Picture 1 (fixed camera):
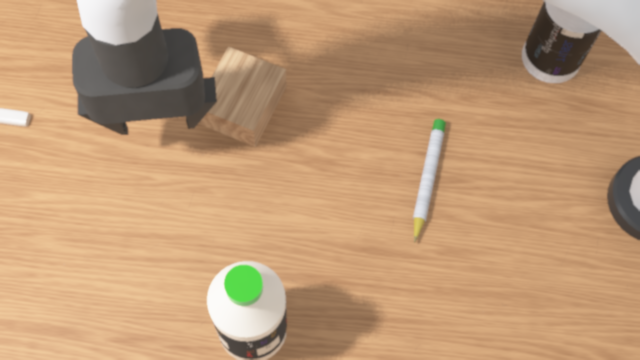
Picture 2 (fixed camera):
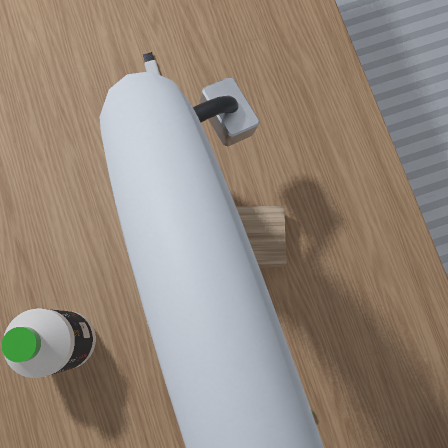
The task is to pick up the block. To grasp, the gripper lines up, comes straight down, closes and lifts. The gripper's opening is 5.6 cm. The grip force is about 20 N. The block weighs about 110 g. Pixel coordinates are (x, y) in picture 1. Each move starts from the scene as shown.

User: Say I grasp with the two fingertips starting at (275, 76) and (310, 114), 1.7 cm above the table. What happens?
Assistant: A finger hits the block on the way in.

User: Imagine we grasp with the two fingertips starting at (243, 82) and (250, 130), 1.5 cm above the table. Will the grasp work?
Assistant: No

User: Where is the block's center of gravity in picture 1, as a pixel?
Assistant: (241, 96)
